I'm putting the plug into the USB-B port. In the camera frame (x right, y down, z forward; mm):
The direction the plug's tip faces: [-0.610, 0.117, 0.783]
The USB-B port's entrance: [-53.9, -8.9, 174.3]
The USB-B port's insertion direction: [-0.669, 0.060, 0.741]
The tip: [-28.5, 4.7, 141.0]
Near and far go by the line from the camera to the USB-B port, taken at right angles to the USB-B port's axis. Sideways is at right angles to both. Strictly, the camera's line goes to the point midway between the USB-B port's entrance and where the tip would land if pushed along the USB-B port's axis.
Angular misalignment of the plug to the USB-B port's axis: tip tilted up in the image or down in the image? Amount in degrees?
down, 4°

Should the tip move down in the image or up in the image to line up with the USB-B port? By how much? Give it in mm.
up, 15.5 mm

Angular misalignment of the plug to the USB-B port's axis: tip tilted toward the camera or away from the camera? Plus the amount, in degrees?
away, 4°

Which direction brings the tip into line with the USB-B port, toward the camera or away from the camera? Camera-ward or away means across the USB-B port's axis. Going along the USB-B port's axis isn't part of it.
away
